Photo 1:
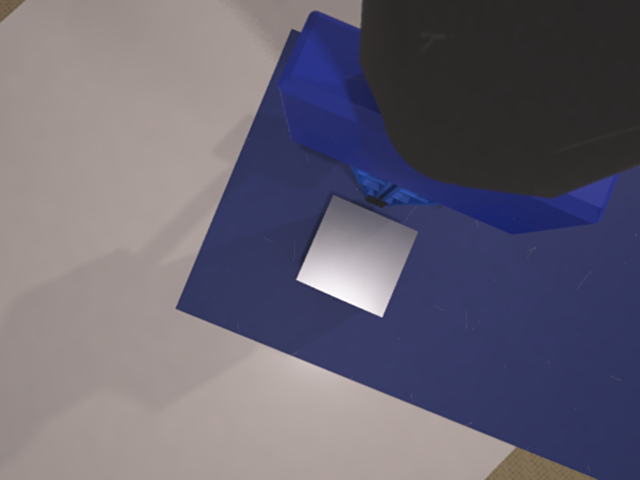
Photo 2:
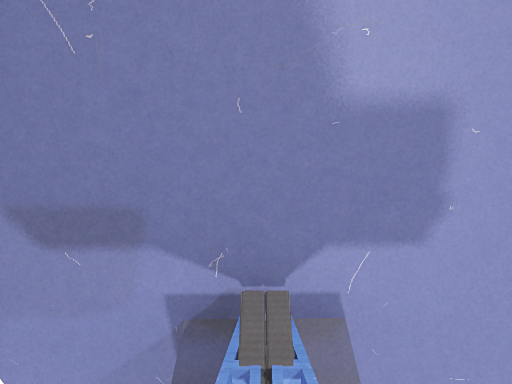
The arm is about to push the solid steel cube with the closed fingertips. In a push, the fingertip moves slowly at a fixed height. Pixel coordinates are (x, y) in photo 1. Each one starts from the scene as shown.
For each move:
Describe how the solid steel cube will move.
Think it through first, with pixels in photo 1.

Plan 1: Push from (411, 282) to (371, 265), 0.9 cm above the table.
Center of mass: (353, 256)
The line of the push goes through the center of mass.
That leaves almost no lever to turn it.
Answer: It slides along with almost no turn.

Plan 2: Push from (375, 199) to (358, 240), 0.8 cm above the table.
Center of mass: (353, 256)
The line of the push goes through the center of mass.
That leaves almost no lever to turn it.
Answer: It slides along with almost no turn.
